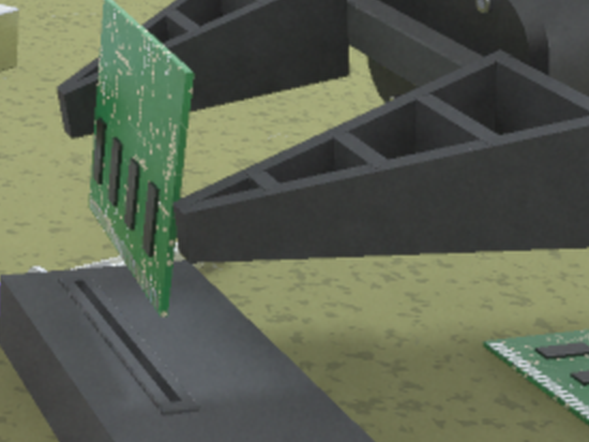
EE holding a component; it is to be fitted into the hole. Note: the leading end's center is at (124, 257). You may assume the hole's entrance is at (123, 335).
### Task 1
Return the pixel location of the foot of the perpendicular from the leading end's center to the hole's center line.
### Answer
(127, 277)
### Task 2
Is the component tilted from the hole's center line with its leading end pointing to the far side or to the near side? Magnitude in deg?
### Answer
1° to the far side
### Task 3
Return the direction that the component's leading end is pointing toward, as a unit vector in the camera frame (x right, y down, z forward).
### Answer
[-0.06, 0.89, 0.45]
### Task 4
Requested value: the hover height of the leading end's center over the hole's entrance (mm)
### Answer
14.2
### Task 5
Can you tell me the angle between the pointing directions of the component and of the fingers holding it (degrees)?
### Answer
75
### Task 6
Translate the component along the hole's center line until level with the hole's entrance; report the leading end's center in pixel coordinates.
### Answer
(119, 314)
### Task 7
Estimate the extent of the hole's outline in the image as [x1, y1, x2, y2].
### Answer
[73, 280, 182, 402]
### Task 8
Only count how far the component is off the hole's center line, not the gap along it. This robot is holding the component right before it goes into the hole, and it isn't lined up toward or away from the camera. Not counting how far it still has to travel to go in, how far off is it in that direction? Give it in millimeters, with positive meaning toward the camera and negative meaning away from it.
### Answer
-11.0 mm
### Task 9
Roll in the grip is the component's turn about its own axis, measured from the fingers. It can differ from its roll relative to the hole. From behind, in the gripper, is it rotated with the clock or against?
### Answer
with
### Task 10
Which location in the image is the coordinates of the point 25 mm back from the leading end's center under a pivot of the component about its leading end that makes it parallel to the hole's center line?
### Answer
(133, 151)
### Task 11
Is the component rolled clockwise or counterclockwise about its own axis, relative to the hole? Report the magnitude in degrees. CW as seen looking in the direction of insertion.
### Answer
5° clockwise
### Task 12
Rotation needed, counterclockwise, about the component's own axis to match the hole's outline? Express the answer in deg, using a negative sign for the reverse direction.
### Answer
5
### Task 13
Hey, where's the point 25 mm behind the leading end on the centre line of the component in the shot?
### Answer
(133, 151)
